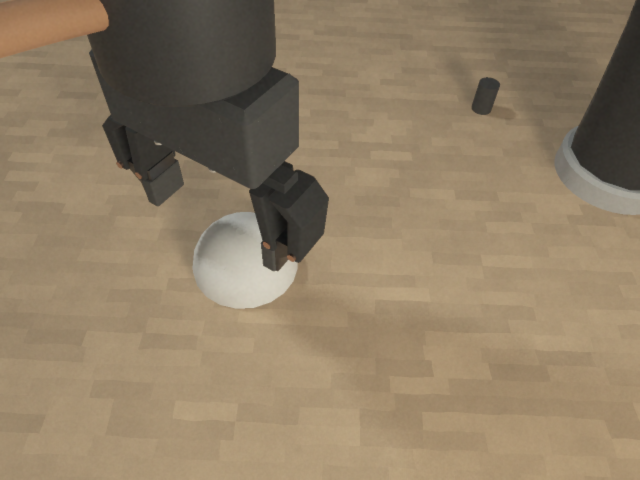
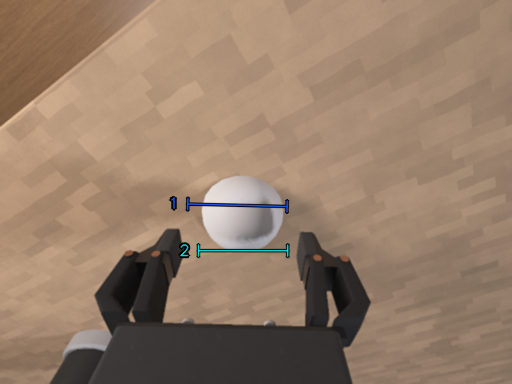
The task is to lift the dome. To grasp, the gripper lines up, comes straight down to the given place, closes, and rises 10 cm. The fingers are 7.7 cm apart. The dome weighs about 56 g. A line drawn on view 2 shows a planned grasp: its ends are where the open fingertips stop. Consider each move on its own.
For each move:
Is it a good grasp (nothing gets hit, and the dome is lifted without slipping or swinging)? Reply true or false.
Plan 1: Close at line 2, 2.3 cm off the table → false
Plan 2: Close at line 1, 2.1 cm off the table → false
